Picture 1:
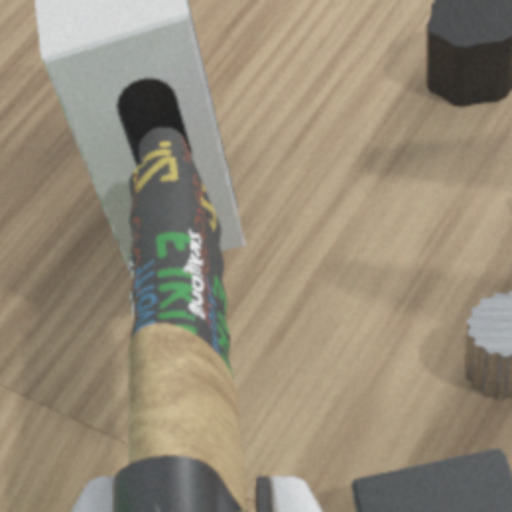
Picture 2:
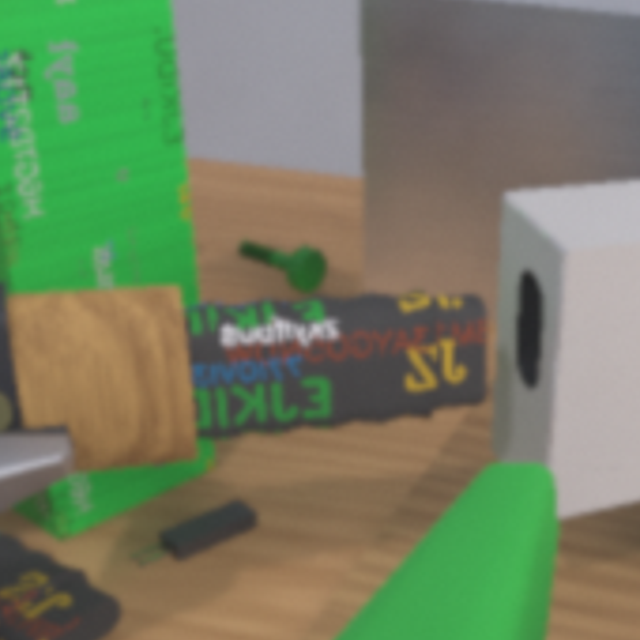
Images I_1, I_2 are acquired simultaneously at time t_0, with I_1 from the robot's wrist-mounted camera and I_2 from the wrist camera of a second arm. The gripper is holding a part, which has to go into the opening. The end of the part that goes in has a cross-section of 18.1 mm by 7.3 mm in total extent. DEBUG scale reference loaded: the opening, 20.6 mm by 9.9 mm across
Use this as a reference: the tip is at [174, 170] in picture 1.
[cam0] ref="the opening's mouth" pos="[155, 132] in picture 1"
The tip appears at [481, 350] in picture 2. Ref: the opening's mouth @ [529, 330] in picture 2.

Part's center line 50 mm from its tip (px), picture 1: [187, 427]
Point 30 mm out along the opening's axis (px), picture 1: [182, 261]
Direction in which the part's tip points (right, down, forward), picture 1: [-0.05, -0.85, 0.52]
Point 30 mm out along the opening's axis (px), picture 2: [342, 357]
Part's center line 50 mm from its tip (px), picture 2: [131, 379]
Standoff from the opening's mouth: 8.7 mm
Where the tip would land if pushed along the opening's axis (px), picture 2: [532, 342]
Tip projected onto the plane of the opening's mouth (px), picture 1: [167, 136]
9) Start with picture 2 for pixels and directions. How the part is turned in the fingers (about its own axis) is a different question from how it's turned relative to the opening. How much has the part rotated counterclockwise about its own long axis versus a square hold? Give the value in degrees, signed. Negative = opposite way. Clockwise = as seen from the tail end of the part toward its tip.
19
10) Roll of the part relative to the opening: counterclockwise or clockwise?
Counterclockwise
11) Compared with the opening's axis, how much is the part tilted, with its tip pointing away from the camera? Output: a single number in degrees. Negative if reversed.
-5
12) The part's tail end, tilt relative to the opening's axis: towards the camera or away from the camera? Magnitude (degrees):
Away, 5°
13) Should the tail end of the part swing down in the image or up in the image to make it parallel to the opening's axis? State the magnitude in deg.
Down, 4°
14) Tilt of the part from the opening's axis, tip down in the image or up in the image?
Down
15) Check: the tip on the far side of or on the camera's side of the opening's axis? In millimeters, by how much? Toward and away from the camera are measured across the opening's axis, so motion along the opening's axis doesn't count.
Camera's side, 0.8 mm
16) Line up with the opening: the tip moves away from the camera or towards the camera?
Away
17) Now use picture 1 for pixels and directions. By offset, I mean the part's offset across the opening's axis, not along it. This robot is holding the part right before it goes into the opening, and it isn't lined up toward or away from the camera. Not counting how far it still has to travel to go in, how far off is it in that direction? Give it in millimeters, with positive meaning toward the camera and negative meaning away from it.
-1.2 mm
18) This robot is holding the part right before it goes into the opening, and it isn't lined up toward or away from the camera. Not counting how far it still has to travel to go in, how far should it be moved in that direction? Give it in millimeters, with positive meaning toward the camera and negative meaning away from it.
+1.2 mm
